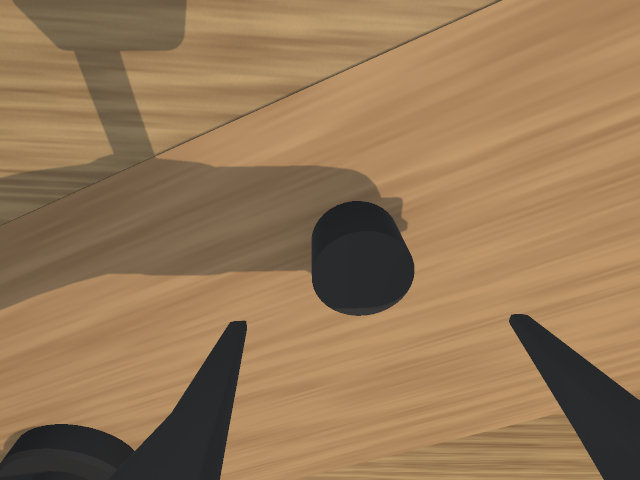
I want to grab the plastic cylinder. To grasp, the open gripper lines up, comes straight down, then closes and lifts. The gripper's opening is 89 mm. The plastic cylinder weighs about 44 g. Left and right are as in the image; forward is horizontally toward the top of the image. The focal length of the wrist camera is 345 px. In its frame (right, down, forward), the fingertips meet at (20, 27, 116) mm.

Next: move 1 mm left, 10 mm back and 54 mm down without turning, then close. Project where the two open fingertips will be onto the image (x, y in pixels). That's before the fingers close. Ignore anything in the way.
(264, 262) and (447, 258)

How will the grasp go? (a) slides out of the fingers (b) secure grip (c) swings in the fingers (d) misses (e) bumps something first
b

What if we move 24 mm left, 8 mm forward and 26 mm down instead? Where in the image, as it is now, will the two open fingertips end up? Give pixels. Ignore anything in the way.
(193, 262) and (422, 257)
